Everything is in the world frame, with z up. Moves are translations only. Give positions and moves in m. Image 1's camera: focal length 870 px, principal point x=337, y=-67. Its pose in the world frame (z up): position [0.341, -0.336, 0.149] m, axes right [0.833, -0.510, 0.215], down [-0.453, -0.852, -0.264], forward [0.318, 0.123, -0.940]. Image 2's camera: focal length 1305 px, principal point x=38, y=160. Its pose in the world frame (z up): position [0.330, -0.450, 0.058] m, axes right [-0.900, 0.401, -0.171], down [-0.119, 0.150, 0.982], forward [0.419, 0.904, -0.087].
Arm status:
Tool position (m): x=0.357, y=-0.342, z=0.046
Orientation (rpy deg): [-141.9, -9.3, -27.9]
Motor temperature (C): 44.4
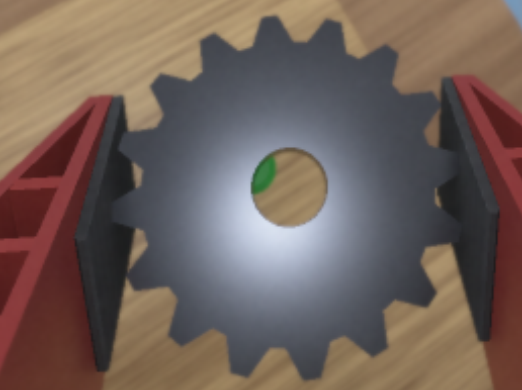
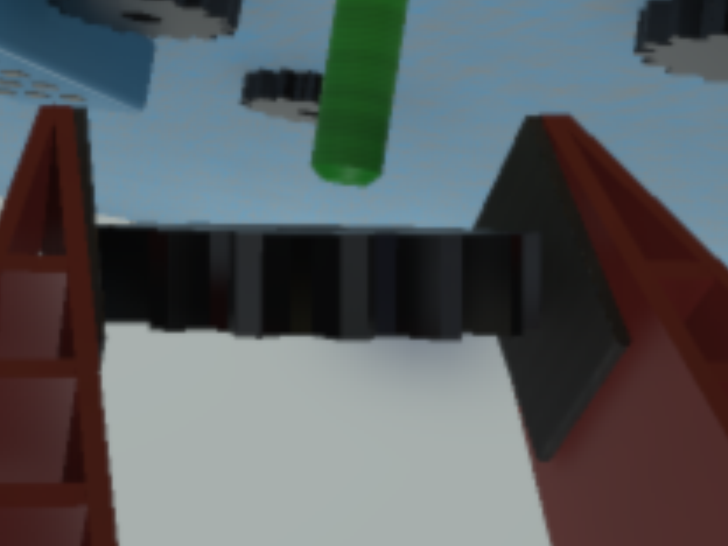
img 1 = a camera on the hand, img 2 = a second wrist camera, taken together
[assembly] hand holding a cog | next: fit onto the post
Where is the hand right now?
x=0.357, y=-0.342, z=0.046
